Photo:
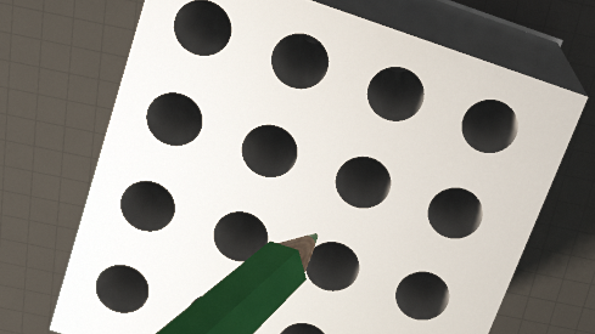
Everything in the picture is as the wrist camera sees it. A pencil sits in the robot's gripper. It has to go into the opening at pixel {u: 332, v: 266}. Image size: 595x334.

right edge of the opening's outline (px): (358, 272)
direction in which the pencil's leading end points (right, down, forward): [0.21, -0.11, 0.97]
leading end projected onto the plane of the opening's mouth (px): (334, 161)
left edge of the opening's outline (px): (305, 261)
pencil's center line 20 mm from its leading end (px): (278, 270)
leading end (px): (315, 236)
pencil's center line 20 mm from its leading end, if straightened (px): (302, 288)
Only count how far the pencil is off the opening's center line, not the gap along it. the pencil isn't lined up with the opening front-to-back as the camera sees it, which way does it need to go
back, away from the camera
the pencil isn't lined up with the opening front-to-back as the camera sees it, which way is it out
forward, toward the camera
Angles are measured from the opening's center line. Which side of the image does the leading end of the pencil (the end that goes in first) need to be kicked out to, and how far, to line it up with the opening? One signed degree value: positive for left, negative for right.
13°
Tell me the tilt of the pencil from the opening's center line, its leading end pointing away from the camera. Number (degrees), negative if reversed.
6
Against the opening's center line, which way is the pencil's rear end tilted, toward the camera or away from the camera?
toward
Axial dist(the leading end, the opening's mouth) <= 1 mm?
no
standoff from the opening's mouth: 38.3 mm
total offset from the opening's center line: 25.4 mm
